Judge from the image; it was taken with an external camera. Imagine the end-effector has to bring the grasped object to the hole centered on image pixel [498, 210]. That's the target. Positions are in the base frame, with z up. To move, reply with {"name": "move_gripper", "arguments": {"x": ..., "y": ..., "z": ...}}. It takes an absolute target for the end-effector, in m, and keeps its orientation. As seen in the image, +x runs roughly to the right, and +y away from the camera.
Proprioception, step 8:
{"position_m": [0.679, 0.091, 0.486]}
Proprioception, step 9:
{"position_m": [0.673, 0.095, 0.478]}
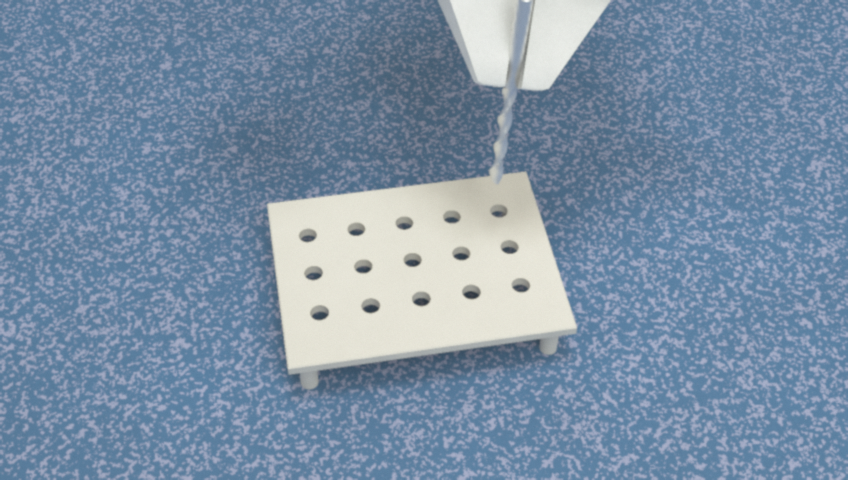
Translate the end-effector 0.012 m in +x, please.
{"name": "move_gripper", "arguments": {"x": 0.685, "y": 0.095, "z": 0.478}}
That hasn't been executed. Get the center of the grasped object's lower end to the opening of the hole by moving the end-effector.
{"name": "move_gripper", "arguments": {"x": 0.675, "y": 0.104, "z": 0.455}}
